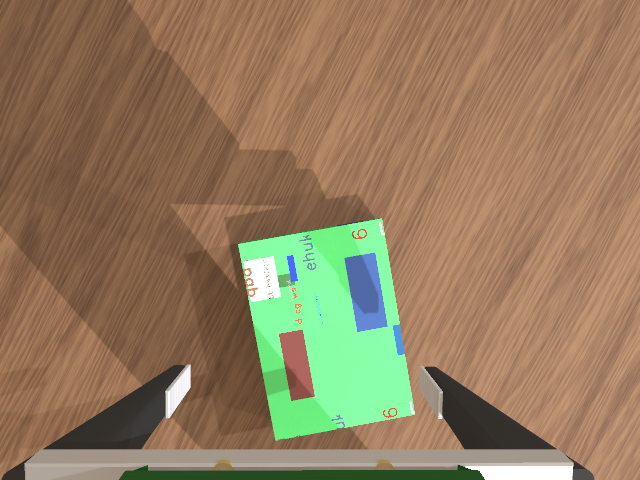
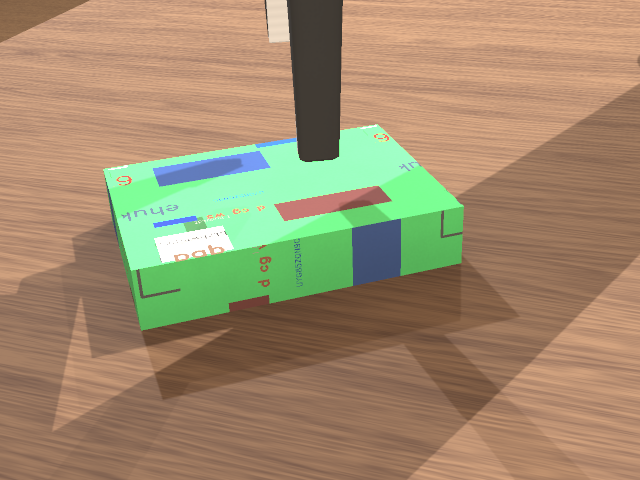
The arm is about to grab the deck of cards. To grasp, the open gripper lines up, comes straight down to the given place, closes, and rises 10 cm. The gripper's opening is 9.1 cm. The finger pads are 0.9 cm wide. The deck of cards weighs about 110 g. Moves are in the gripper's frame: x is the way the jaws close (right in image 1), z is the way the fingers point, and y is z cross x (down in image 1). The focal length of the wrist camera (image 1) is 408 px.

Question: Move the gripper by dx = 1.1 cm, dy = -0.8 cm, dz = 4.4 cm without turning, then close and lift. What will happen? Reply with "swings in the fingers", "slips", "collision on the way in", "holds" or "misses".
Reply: holds

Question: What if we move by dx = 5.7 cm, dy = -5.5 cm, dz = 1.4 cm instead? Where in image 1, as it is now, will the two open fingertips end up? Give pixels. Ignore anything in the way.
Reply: (335, 236) and (544, 239)

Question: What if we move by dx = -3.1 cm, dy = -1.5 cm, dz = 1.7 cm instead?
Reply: (130, 326) and (340, 328)
